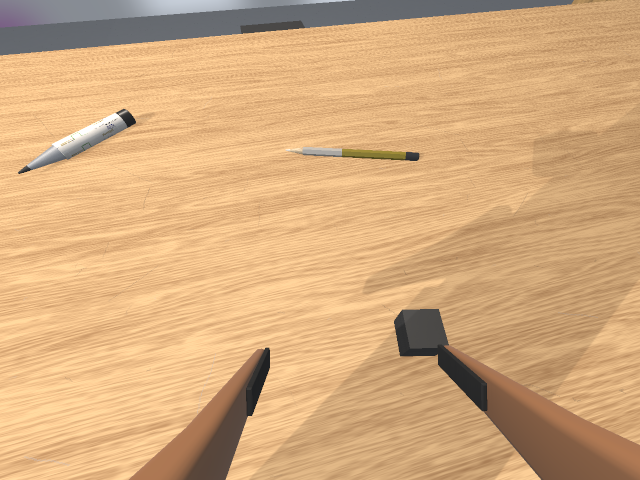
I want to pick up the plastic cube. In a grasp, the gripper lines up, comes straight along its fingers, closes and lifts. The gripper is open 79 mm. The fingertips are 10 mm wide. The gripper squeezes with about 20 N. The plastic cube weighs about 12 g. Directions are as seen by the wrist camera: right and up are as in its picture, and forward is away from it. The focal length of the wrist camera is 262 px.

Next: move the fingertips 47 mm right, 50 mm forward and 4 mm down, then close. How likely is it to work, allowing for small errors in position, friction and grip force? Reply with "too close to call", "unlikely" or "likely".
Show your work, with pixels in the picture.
Open fingertips: (356, 329) and (474, 327)
Their height above the table: 12 mm
Way in: clear.
The fingers overlap it by 17 mm from their tips.
Width at the pads: 23 mm
Once gripped, the pads press on it head-on.
Weight: about 12 g
Center of mass: (419, 333)
The pads can hold that.
Answer: likely

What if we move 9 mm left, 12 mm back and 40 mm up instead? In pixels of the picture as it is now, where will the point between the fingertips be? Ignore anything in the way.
(335, 274)

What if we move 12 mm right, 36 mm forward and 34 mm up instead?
(365, 274)

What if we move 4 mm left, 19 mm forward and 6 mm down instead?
(341, 351)
